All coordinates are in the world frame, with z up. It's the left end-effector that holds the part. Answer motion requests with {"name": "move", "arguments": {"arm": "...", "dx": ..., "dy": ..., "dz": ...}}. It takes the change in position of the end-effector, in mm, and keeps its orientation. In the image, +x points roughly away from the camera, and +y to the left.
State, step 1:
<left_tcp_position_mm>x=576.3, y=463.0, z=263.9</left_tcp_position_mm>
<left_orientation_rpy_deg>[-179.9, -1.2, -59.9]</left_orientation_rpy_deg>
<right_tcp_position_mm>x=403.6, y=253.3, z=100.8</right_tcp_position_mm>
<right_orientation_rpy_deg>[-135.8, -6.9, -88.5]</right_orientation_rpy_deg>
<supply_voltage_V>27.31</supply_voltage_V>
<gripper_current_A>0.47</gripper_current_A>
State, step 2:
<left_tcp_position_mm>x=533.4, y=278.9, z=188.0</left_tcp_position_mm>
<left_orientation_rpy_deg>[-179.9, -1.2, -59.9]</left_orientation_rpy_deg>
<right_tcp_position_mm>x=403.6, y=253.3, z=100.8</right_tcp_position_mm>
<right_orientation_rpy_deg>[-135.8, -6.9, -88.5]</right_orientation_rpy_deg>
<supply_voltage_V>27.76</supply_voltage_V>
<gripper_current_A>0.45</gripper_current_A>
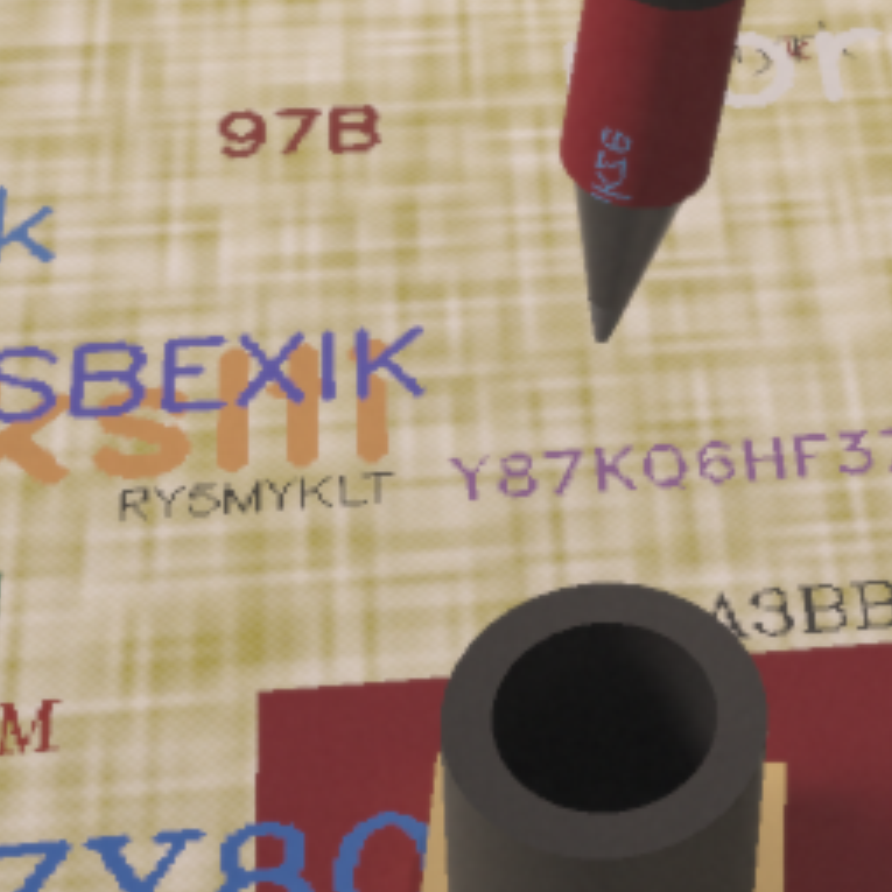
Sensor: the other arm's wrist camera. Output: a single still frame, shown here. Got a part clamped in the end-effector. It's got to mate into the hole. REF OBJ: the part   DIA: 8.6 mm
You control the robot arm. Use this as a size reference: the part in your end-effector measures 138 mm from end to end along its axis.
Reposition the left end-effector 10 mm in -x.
{"name": "move", "arguments": {"arm": "left", "dx": -10.0, "dy": 0.0, "dz": 0.0}}

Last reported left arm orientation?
[-179.9, -1.2, -59.9]

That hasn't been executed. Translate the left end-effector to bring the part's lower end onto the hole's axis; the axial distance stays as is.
{"name": "move", "arguments": {"arm": "left", "dx": 0.7, "dy": -0.5, "dz": 0.0}}
